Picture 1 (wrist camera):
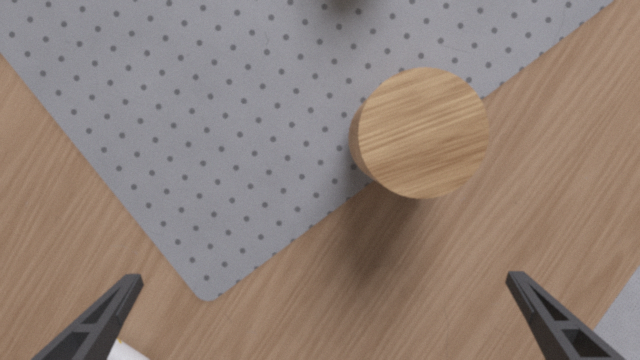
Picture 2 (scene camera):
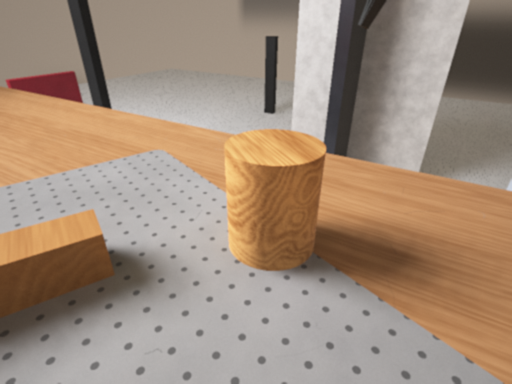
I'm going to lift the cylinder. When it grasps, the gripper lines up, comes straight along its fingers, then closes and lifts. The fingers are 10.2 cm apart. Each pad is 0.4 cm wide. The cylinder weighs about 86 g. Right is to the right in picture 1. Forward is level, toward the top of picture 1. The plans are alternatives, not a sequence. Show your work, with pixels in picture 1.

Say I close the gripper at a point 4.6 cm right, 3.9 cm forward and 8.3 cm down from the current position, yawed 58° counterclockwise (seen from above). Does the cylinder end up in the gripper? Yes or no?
Open fingertips: (363, 232) and (477, 48)
Their height above the table: 3.6 cm
Way in: clear.
The fingers overlap it by 3.2 cm from their tips.
Width at the pads: 5.2 cm
Once gripped, the pads press on it about 5° from head-on.
Weight: about 86 g
Center of mass: (407, 135)
The pads can hold that.
Answer: Yes

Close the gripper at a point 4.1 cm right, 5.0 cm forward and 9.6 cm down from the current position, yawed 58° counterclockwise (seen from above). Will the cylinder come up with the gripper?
Open fingertips: (352, 205) and (459, 31)
Their height above the table: 2.3 cm
Way in: clear.
The fingers overlap it by 4.6 cm from their tips.
Width at the pads: 5.2 cm
Once gripped, the pads press on it head-on.
Weight: about 86 g
Center of mass: (407, 135)
The pads can hold that.
Answer: Yes
